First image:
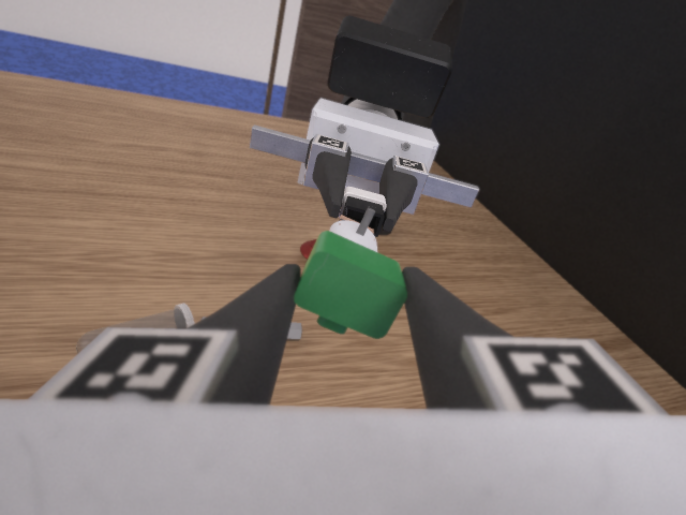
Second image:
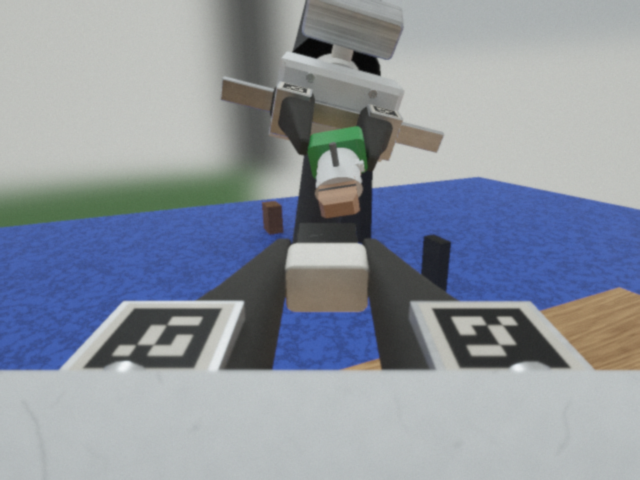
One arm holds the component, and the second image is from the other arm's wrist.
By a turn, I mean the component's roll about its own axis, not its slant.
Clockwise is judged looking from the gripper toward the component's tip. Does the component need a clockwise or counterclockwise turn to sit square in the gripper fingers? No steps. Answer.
Counterclockwise

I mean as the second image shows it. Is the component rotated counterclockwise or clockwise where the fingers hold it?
Counterclockwise

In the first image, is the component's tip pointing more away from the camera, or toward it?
Away

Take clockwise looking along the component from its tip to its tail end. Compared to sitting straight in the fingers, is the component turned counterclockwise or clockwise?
Counterclockwise

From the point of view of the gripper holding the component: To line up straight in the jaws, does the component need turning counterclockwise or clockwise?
Counterclockwise
